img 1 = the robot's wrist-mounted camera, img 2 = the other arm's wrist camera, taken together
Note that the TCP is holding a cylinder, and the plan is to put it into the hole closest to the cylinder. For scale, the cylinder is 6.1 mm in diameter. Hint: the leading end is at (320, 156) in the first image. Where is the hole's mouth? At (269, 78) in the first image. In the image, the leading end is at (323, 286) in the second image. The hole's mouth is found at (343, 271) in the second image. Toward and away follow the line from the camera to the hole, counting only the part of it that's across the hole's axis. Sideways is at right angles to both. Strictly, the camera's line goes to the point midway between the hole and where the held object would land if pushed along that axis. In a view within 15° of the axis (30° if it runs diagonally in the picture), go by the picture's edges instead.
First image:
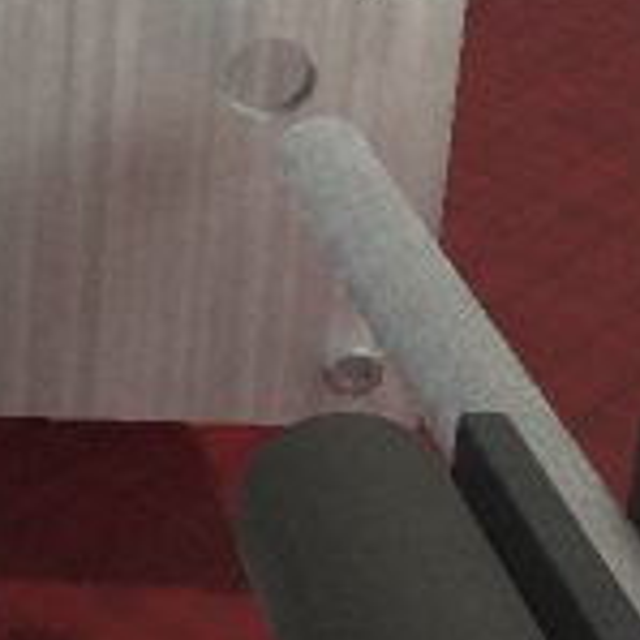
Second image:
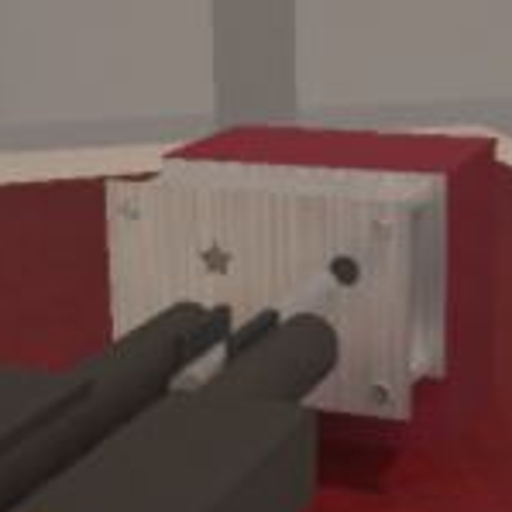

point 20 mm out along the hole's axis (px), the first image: (366, 229)
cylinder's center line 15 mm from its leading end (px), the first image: (403, 286)
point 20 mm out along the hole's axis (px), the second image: (306, 299)
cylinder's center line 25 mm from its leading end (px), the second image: (273, 325)
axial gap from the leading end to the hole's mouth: 11.2 mm
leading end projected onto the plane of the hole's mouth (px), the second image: (343, 271)
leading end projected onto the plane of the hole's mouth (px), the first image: (269, 77)

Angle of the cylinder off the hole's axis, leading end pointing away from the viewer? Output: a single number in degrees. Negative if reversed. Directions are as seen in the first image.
0
